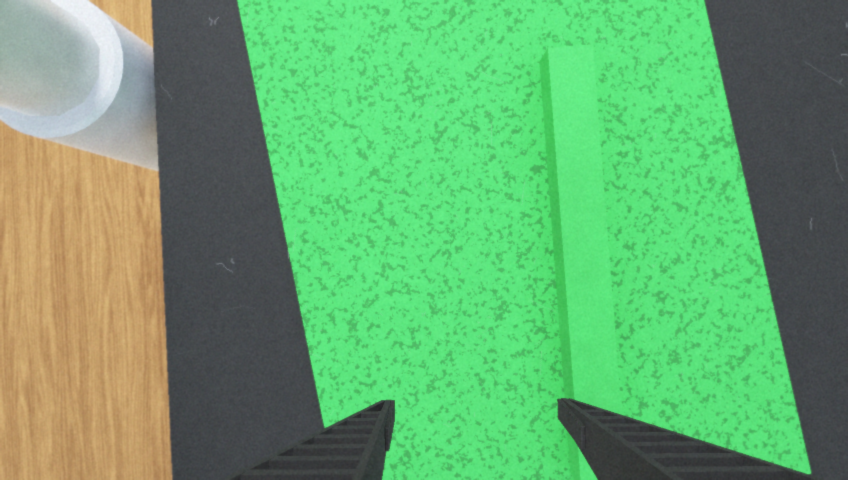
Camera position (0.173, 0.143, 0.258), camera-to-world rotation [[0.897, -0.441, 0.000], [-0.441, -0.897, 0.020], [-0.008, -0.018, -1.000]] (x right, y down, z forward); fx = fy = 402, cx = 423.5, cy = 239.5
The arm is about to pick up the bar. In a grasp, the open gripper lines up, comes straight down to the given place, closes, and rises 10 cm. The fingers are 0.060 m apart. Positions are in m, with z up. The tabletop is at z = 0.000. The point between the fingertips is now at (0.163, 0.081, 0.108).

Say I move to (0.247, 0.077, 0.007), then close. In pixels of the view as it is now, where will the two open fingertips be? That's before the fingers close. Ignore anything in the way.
(531, 290) and (628, 289)

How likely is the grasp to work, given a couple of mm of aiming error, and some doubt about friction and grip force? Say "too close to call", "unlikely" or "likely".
likely

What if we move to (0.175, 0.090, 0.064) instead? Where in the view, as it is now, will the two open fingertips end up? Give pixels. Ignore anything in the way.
(416, 344) and (541, 342)

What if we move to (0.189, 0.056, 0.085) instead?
(480, 411) and (620, 410)
